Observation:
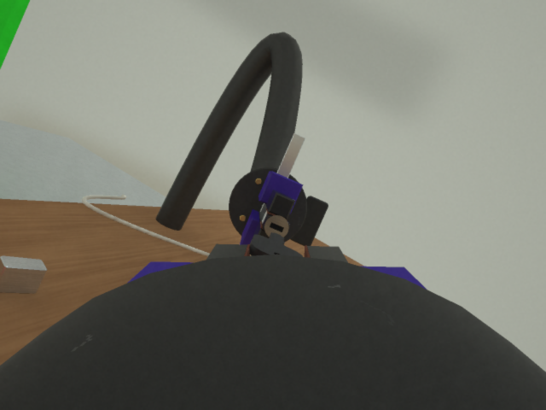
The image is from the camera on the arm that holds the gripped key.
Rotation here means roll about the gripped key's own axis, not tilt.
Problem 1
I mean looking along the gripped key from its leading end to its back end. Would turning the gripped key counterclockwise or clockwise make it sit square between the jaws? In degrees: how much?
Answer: Clockwise, 23°
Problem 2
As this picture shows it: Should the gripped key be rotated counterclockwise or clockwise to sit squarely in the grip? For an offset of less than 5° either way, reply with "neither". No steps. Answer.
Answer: Counterclockwise
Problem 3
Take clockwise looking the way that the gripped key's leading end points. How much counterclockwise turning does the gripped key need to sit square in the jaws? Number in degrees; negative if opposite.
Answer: 23
